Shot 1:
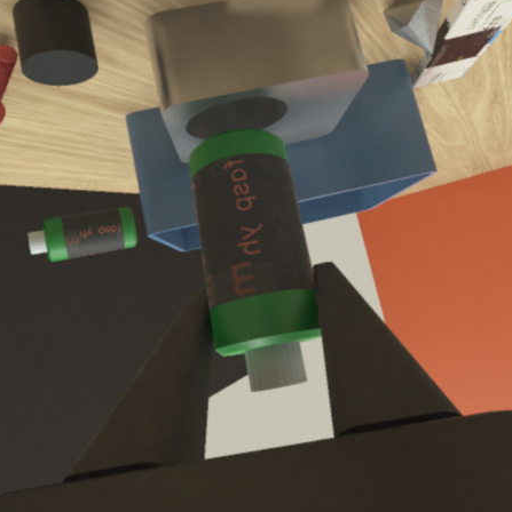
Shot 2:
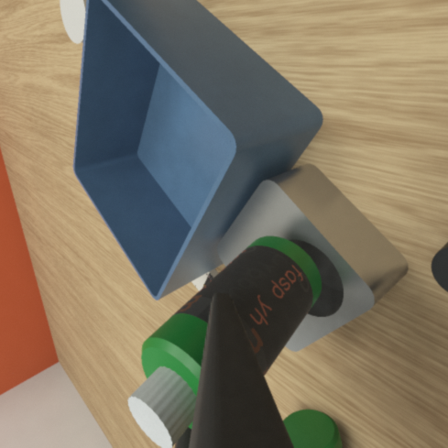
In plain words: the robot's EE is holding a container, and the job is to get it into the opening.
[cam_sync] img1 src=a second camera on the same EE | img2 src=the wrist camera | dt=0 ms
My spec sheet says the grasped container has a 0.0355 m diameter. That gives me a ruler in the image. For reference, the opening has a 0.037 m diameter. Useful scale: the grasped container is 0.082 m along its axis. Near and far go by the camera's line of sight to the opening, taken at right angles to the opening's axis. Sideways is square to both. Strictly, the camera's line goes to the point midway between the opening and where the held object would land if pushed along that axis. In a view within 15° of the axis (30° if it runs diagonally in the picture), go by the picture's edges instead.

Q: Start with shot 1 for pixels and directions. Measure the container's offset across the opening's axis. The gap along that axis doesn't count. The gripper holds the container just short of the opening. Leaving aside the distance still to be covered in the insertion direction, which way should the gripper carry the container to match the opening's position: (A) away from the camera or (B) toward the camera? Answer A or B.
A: B
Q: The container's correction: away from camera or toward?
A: Toward the camera.
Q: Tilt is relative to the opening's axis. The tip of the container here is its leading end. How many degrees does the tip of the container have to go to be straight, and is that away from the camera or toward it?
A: 10.9°, toward the camera
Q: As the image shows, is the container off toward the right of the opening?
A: No
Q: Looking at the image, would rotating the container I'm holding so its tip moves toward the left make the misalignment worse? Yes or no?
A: No
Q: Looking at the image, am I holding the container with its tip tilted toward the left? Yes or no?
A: No
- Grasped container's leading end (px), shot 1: [236, 150]
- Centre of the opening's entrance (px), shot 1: [237, 120]
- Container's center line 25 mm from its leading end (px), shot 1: [248, 213]
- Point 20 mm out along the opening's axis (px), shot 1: [249, 173]
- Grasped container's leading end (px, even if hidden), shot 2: [283, 269]
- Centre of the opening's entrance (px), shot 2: [304, 278]
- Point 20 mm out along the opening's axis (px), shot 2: [276, 298]
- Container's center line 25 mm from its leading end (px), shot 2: [253, 303]
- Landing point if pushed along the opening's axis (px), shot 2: [295, 262]
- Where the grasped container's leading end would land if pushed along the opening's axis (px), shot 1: [231, 128]
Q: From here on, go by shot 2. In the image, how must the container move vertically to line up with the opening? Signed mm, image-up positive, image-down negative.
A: -8 mm
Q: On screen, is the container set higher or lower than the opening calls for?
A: higher
